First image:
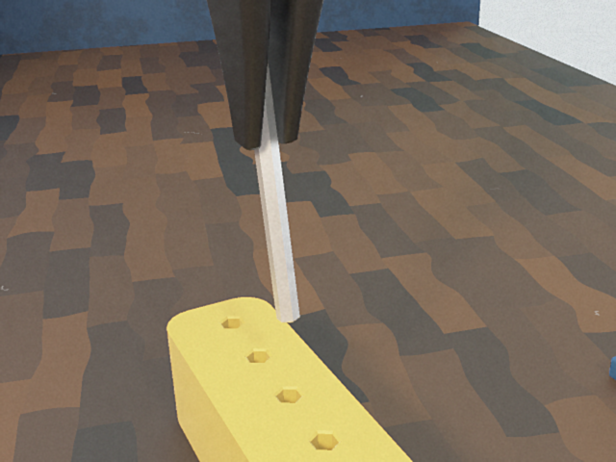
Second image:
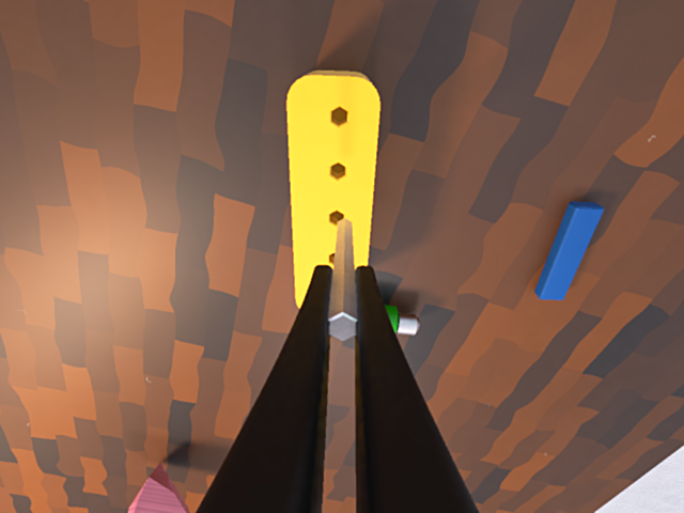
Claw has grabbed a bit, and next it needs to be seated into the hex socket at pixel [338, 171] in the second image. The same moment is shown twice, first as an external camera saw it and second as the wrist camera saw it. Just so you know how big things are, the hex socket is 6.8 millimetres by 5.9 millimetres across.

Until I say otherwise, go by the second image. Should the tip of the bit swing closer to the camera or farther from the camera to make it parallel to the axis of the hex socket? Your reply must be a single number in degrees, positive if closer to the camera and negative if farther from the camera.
+11

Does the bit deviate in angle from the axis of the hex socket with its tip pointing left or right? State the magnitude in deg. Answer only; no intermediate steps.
0°

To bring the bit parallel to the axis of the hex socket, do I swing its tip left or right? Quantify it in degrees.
0°

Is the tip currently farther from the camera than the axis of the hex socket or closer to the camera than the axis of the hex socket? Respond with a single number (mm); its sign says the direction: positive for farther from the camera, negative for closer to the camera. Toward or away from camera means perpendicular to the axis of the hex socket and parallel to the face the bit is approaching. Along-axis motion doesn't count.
+14.3

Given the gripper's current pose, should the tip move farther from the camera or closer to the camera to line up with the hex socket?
closer
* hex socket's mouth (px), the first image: (258, 355)
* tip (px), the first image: (288, 319)
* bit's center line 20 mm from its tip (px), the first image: (278, 244)
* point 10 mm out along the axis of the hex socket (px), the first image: (256, 325)
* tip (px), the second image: (344, 225)
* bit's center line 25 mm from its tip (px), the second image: (344, 247)
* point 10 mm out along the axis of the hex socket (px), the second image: (337, 179)
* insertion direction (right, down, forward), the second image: [0.01, -0.51, 0.86]
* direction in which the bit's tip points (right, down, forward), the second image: [0.01, -0.34, 0.94]
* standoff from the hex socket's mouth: 18.8 mm
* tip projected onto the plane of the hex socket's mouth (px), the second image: (345, 205)
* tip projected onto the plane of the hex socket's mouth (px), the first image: (290, 379)
